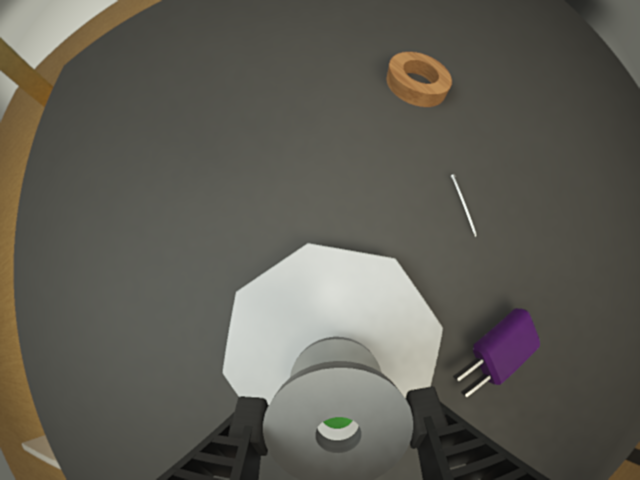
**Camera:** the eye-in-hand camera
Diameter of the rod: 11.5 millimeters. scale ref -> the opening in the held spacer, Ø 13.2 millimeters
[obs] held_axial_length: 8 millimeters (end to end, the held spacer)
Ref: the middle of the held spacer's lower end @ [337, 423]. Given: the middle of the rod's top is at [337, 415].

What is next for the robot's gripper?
It's lined up and straight, so slide it straight on.
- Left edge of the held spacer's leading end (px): [269, 423]
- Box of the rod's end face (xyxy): [320, 401, 354, 429]
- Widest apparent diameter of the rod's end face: 34 px
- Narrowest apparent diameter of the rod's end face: 28 px
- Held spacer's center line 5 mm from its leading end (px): [338, 430]
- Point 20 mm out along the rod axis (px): [338, 445]
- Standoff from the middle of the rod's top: 7.2 mm
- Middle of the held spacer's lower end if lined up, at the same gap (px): [338, 424]
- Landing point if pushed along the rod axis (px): [337, 414]
